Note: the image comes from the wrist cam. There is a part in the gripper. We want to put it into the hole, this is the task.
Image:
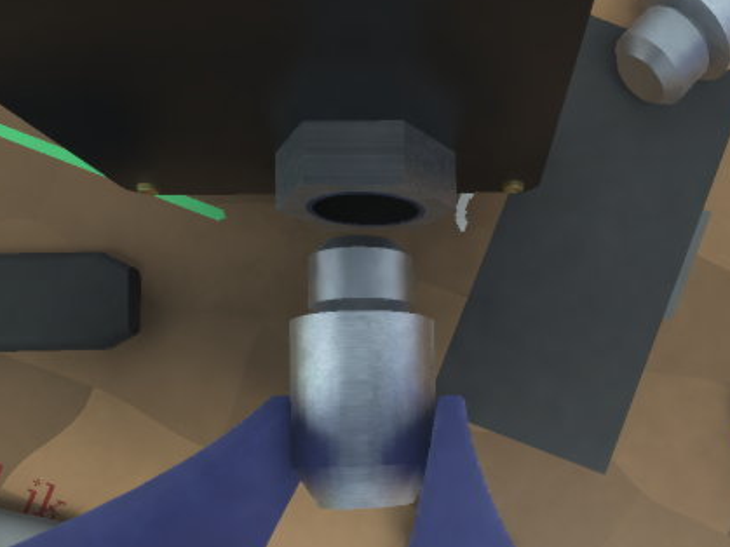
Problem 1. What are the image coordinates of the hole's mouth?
[366, 210]
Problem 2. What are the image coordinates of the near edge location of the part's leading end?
[360, 235]
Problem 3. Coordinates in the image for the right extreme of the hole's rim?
[418, 212]
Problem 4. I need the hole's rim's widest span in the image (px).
107
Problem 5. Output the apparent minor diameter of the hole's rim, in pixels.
31
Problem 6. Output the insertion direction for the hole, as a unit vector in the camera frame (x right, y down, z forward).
[-0.02, -1.00, 0.06]
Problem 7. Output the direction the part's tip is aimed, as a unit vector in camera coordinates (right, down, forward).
[-0.04, -1.00, 0.08]
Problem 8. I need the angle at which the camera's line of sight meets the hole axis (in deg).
73
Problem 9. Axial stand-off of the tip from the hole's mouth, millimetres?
6.1 mm
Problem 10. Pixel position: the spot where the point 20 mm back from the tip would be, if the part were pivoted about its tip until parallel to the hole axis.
[361, 357]
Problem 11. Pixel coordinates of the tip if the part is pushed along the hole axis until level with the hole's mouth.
[360, 211]
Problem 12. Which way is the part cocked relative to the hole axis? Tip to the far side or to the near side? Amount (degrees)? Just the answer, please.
1° to the far side
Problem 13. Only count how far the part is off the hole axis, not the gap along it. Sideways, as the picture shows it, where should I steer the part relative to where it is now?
Further right
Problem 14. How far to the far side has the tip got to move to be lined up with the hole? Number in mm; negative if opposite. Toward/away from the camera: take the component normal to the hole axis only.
-0.9
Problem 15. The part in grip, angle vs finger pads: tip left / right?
Left
